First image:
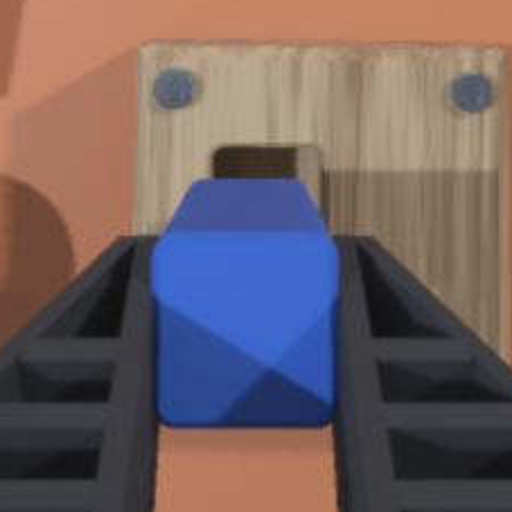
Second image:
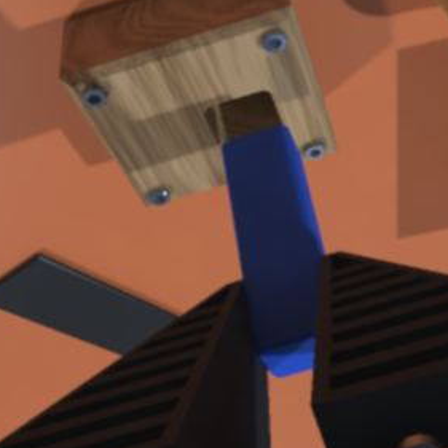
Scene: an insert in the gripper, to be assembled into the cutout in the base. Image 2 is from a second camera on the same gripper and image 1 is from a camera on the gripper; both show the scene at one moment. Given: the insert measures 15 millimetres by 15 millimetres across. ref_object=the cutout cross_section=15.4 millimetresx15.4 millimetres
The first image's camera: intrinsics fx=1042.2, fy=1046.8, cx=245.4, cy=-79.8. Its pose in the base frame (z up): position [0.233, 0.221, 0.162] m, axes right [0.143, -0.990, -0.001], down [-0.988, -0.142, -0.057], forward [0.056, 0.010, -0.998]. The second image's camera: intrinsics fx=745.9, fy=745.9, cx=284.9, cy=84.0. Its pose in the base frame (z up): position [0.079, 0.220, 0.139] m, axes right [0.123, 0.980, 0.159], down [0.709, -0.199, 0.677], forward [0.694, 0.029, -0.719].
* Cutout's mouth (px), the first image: (267, 205)
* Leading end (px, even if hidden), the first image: (247, 241)
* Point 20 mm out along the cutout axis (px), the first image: (270, 243)
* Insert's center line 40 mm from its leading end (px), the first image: (245, 315)
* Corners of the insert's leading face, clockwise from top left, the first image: (192, 184), (302, 184), (303, 299), (191, 298)
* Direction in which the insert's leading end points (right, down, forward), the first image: [0.01, 0.15, 0.99]
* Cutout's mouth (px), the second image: (246, 122)
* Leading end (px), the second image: (261, 150)
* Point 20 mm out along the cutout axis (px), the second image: (257, 190)
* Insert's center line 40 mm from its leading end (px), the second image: (298, 324)
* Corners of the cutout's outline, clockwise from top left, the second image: (203, 110), (269, 90), (286, 133), (224, 152)
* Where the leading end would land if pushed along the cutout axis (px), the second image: (254, 113)
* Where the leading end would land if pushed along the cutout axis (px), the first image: (247, 219)
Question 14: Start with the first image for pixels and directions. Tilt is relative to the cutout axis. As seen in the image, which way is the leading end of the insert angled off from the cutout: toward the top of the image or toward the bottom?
bottom
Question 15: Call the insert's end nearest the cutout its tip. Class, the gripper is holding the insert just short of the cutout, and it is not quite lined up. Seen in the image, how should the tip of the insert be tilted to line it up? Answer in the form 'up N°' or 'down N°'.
up 5°
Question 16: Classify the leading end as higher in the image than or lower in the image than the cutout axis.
Lower
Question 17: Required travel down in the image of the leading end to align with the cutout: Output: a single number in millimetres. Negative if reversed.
-1.9
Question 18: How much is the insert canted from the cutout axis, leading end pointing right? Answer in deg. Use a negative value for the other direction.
0
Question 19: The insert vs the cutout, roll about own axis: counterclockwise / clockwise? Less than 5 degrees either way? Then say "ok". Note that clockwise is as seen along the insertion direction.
ok
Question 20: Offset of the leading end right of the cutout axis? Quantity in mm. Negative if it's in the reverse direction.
-2.6
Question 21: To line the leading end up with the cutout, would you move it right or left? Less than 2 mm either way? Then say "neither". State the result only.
Right
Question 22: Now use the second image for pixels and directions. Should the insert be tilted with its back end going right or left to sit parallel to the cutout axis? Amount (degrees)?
Left, 1 degree
